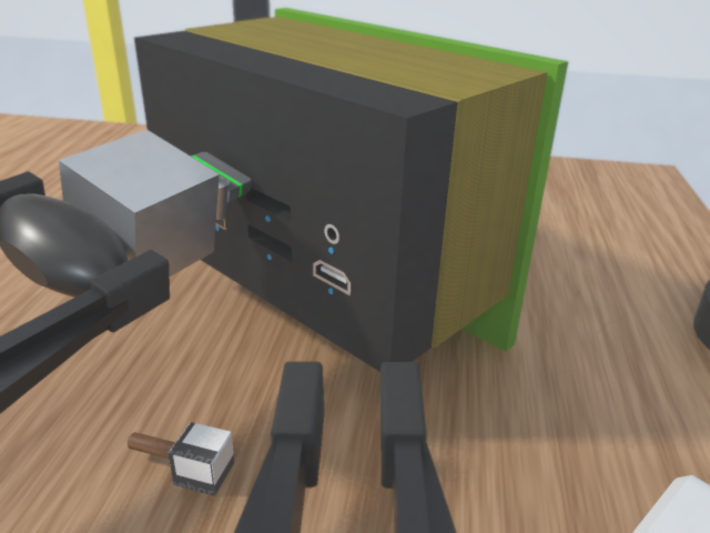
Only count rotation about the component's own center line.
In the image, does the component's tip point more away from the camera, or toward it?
away
